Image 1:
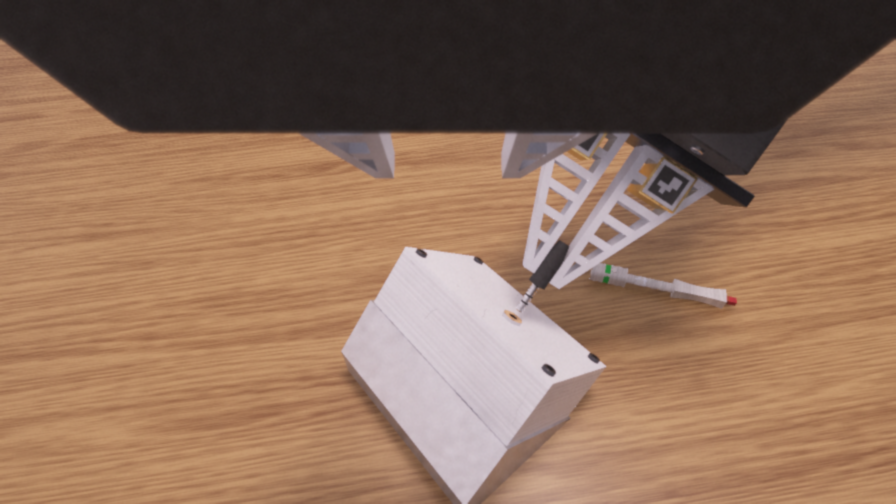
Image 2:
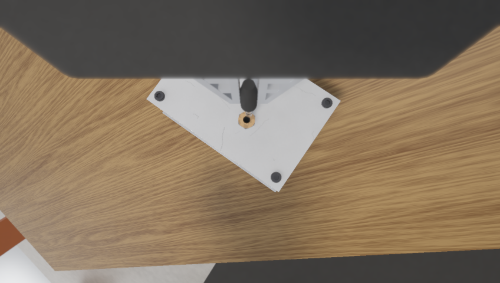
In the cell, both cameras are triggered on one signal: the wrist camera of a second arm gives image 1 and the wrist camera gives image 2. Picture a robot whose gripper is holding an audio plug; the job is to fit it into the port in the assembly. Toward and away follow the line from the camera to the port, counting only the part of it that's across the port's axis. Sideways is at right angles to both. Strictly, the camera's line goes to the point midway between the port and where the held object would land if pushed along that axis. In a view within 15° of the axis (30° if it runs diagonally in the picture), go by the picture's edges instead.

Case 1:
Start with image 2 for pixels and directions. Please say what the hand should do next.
Tilt the audio plug's rear end 7 deg down in the image, pivoting on its tip. Move the audio plug 1 mm left and 2 mm down in the image. Then slide it straight in.
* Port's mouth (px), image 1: (513, 316)
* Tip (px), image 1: (518, 310)
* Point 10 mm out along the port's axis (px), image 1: (525, 298)
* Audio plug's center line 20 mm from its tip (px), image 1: (544, 273)
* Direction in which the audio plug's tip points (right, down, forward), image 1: [-0.53, 0.84, 0.15]
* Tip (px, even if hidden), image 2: (248, 114)
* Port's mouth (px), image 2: (246, 119)
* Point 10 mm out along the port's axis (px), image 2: (245, 115)
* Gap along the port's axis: 3 mm
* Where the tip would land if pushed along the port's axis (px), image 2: (249, 115)
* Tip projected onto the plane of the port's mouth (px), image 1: (515, 316)
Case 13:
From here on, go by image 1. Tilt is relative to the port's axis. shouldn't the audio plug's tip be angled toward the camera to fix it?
no
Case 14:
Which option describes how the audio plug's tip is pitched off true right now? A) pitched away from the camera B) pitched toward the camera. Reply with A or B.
B
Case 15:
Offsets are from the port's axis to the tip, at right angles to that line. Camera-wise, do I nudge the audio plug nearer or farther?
nearer
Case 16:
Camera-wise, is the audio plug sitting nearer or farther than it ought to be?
farther
